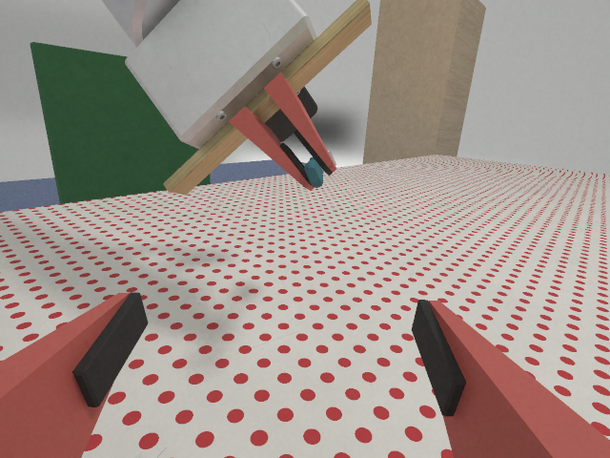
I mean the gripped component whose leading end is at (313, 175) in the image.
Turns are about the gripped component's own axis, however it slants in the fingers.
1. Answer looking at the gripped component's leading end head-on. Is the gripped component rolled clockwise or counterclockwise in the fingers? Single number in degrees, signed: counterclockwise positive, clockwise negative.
-15
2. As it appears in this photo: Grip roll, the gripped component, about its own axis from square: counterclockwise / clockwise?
clockwise
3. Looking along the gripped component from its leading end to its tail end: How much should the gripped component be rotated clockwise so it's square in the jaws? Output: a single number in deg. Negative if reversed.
-15
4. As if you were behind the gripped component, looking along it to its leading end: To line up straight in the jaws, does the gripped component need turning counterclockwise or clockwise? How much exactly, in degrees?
clockwise, 15°
